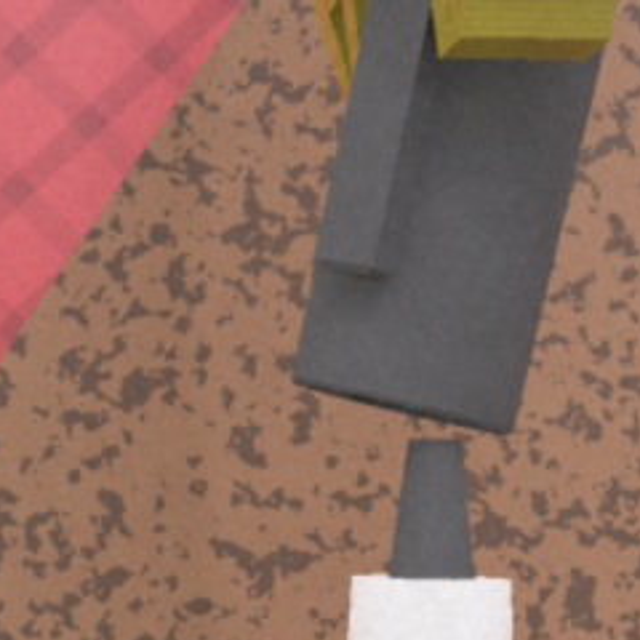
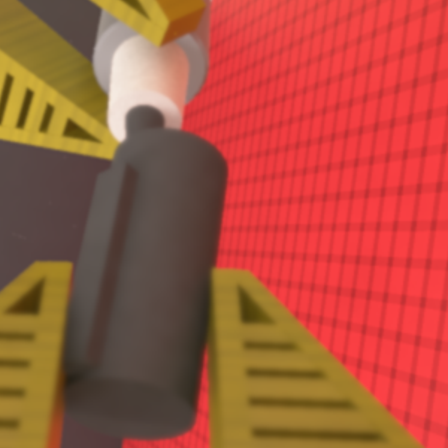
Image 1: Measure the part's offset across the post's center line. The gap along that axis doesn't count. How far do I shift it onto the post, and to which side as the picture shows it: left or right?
2 mm to the right
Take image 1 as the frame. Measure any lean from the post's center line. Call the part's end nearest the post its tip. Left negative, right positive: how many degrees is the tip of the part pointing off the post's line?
-11.7°
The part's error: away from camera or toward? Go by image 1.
Away from the camera.
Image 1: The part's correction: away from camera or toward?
Toward the camera.
